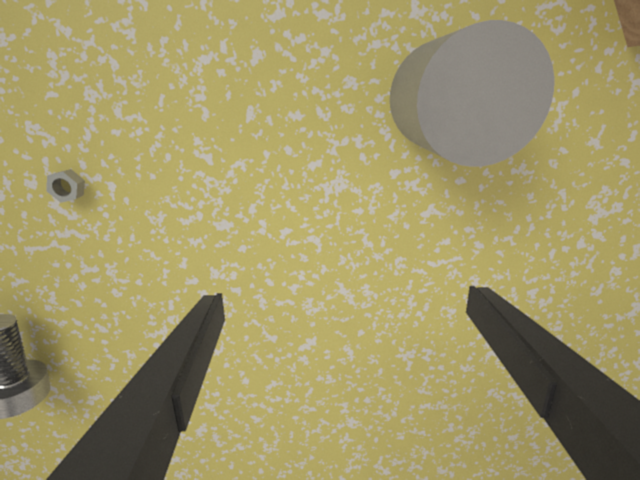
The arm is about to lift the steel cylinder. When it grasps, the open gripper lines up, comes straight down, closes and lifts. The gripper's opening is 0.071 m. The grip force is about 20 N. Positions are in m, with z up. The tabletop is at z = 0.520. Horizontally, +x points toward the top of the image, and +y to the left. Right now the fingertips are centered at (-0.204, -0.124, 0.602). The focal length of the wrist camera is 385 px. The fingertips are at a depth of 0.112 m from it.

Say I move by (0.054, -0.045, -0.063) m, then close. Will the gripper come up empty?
No.

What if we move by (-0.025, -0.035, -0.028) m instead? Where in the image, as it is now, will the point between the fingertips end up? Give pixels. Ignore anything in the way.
(428, 320)

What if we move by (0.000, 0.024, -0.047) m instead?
(276, 243)

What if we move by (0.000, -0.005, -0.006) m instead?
(362, 292)

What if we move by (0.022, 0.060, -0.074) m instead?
(198, 175)

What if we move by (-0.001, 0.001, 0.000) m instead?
(342, 306)

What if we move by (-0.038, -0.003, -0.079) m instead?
(335, 288)

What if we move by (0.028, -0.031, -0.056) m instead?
(411, 168)
